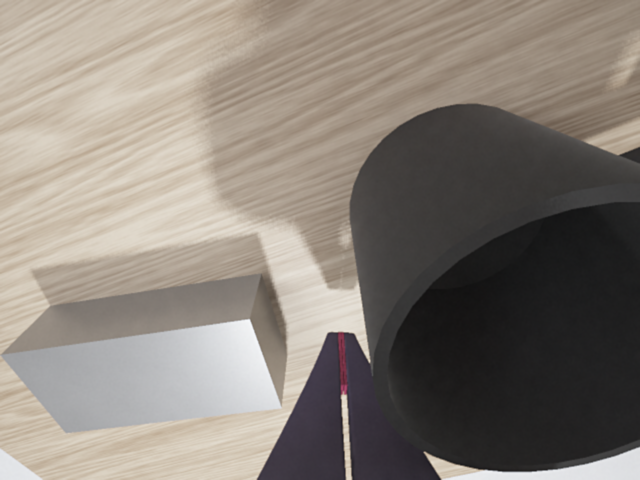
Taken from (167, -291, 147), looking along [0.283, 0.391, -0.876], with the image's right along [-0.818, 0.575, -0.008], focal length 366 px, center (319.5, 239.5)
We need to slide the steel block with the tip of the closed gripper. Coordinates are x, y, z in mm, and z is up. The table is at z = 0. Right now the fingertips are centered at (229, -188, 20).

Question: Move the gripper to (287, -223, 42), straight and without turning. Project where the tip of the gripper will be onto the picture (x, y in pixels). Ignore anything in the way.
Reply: (179, 380)

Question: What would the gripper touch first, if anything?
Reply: The steel block

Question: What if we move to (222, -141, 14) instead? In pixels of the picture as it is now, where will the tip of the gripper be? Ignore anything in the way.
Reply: (400, 377)
